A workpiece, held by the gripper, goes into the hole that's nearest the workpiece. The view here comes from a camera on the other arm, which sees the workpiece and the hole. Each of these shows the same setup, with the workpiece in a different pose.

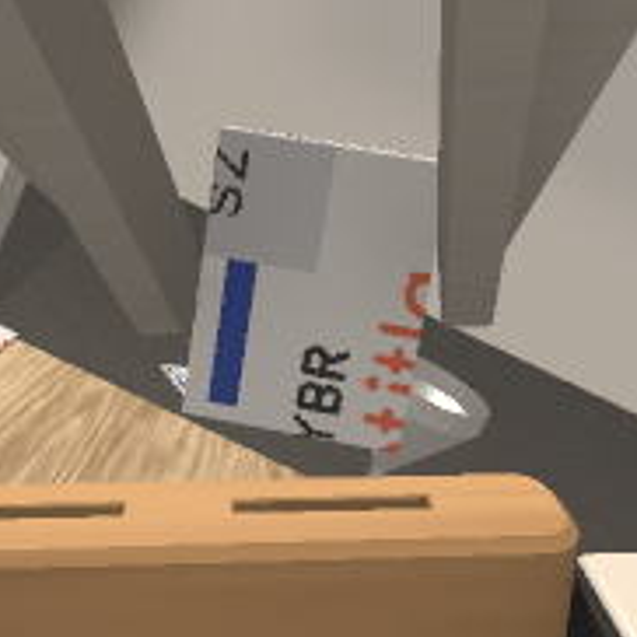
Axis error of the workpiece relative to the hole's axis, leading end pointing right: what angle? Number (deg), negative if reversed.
-7
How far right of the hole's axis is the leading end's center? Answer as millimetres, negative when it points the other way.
-5.3
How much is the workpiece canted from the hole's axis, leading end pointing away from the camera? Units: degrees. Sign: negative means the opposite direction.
-5
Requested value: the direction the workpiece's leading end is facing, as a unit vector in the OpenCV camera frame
[-0.15, 0.97, 0.19]

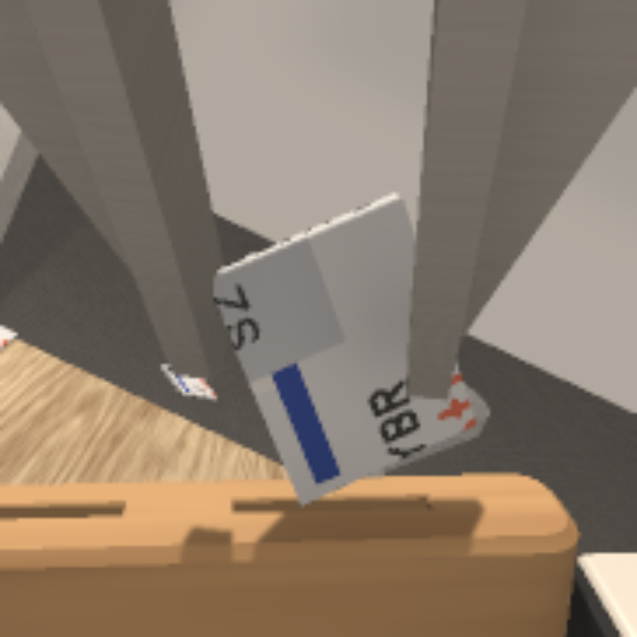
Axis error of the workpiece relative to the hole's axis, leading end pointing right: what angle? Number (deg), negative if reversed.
20
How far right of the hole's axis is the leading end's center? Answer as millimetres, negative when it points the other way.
6.6
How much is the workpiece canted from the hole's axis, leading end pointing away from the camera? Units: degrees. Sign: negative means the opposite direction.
7
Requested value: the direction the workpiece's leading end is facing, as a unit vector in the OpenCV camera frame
[0.34, 0.89, 0.31]

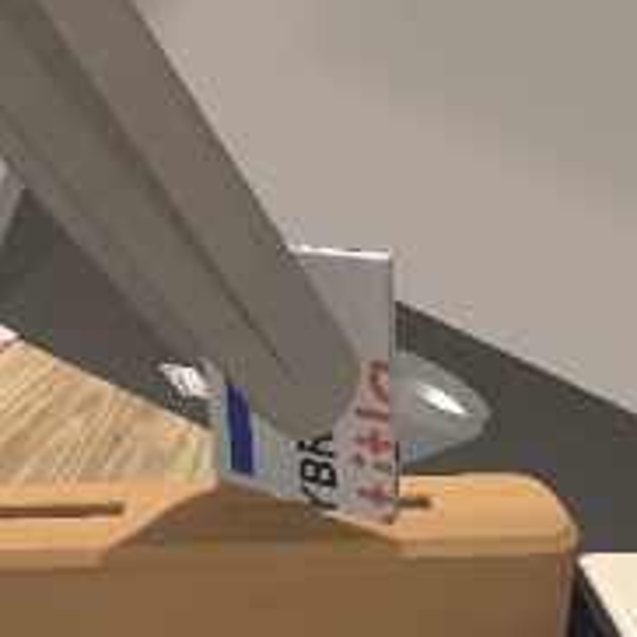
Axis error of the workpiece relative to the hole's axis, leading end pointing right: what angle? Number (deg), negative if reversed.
4
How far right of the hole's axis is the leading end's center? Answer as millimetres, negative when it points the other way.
-3.6
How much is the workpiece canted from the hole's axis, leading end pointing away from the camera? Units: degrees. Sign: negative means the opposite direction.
1
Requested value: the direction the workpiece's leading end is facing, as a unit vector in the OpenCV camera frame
[0.06, 0.96, 0.26]

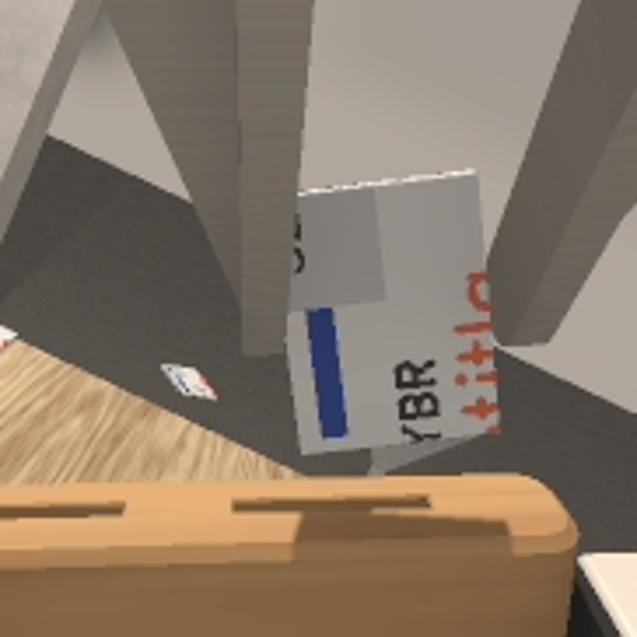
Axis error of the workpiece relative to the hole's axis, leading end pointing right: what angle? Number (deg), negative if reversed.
9
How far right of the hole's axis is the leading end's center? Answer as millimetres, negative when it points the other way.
7.7
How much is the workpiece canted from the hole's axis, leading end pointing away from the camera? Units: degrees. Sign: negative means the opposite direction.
-2
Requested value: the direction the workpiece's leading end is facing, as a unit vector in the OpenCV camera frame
[0.13, 0.97, 0.20]

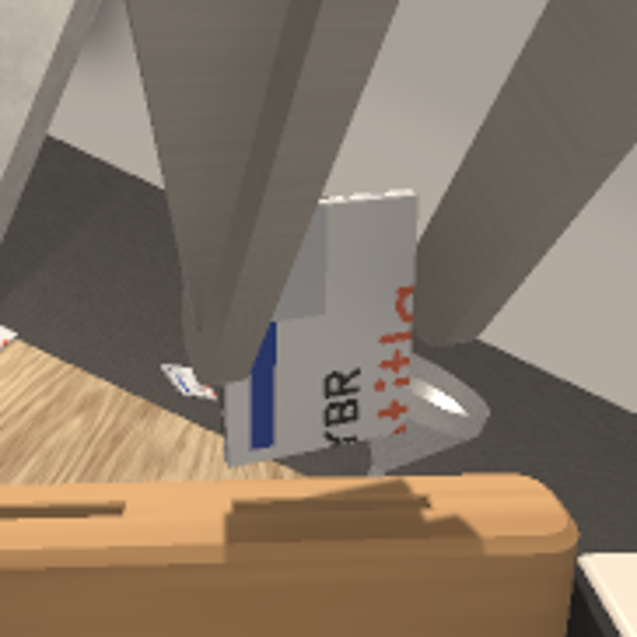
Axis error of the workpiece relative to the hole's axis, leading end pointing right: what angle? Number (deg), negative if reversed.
1
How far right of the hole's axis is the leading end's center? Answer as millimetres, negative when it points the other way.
-2.1
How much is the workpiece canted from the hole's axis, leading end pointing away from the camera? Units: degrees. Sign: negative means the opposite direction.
2
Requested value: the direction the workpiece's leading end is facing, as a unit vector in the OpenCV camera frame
[0.00, 0.96, 0.29]
